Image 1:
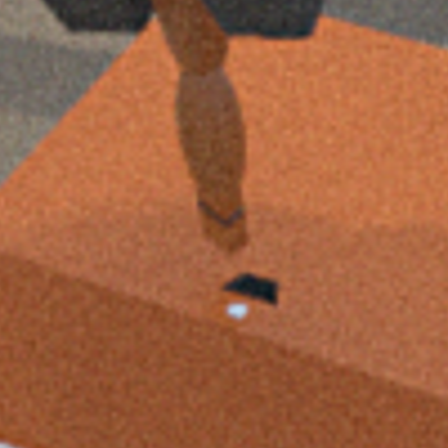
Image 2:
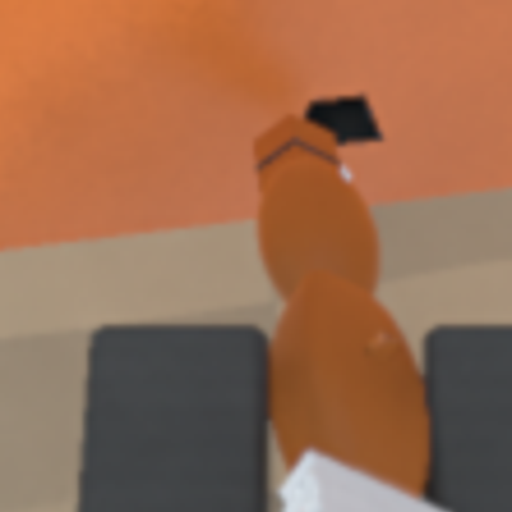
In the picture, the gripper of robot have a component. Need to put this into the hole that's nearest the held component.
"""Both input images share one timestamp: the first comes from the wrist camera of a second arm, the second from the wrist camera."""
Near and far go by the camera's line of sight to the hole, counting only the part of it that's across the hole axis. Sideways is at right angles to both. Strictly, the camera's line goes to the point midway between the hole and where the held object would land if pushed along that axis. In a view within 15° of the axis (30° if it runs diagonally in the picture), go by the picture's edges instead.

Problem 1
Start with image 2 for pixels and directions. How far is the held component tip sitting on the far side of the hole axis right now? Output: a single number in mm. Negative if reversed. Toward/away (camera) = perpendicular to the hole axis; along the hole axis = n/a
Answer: -2.9
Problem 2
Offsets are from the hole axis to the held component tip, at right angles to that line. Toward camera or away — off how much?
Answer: 2.9 mm toward the camera.
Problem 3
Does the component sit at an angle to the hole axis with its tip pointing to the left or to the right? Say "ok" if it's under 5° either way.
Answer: right
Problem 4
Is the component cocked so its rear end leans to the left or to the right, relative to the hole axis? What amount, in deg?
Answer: left, 8.4°
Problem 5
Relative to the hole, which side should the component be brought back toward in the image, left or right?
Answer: Right
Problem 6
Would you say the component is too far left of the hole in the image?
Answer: Yes
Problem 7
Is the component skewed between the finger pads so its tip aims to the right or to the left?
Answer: left
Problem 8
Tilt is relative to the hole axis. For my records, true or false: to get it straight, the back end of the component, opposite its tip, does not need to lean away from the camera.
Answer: False
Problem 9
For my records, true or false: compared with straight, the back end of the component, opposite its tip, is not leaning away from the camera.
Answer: True
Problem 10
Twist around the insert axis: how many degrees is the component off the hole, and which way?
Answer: 31.7°, clockwise
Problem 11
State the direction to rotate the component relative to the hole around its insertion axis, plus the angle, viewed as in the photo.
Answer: counterclockwise, 31.7°
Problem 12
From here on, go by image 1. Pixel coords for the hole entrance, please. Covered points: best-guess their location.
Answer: [255, 287]
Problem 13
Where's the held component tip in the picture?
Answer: [228, 241]
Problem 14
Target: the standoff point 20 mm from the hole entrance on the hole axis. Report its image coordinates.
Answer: [260, 154]
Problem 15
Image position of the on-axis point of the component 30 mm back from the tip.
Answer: [194, 23]
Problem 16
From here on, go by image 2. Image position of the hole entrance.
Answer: [337, 121]
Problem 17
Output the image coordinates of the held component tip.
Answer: [300, 140]
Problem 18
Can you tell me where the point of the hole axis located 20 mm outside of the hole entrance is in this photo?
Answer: [411, 241]
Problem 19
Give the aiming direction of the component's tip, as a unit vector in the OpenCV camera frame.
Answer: [-0.10, -0.47, 0.88]
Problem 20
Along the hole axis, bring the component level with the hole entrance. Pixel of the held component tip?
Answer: [285, 114]
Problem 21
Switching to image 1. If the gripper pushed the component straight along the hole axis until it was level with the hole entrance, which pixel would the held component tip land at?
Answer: [227, 271]
